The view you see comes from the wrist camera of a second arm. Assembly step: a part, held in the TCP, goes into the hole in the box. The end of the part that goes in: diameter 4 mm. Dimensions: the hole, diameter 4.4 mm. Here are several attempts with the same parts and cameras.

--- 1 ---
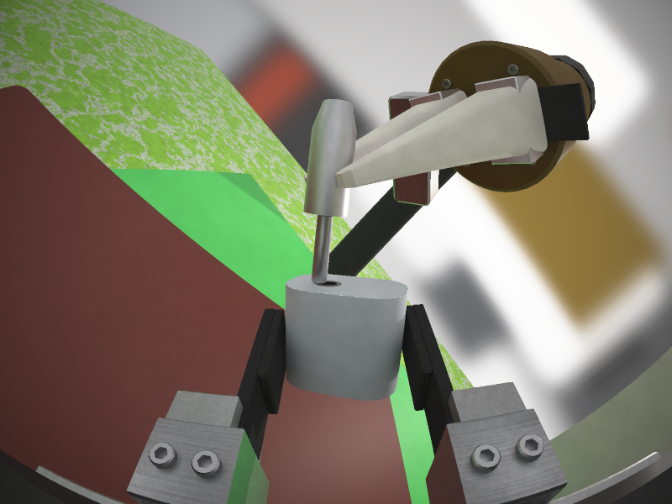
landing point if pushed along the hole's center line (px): [318, 284]
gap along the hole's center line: 0.3 mm

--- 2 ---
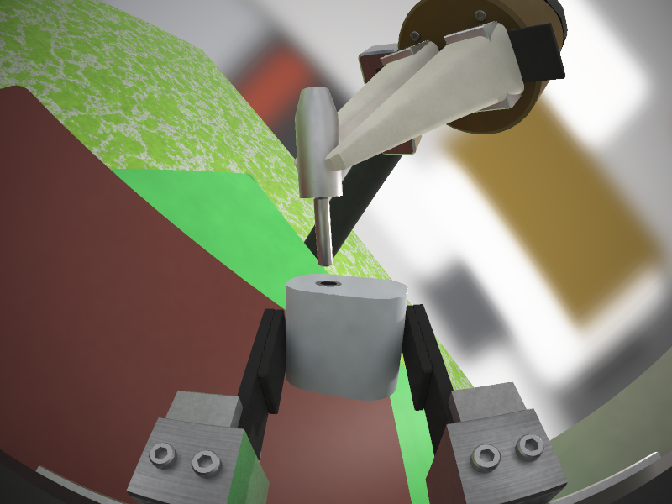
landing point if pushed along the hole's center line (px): [324, 282]
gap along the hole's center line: 4.5 mm

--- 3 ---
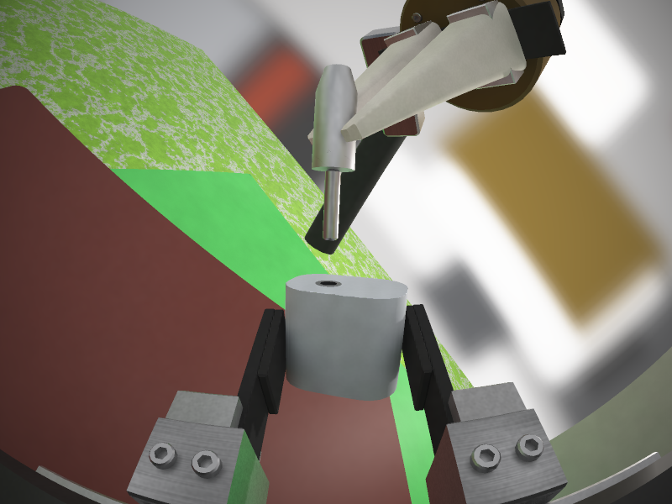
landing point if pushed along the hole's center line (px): [328, 283]
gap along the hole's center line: 11.5 mm

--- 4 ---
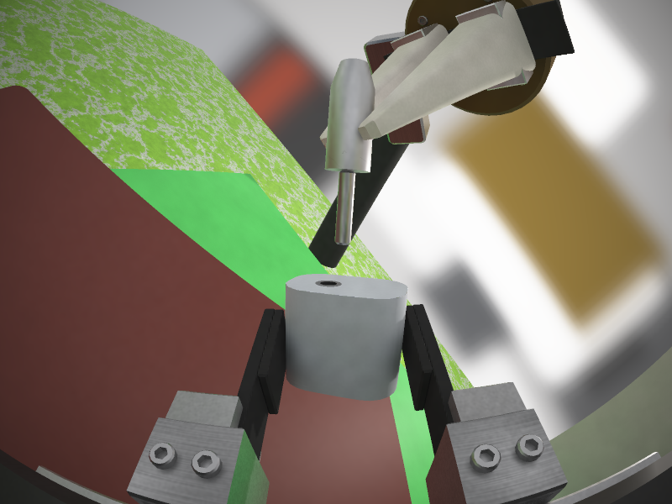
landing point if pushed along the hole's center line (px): [340, 287]
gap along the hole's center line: 10.9 mm

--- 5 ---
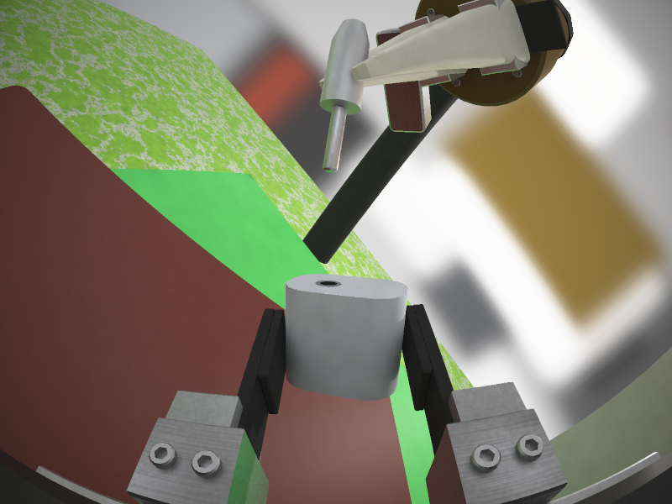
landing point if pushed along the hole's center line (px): [325, 282]
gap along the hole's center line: 29.0 mm
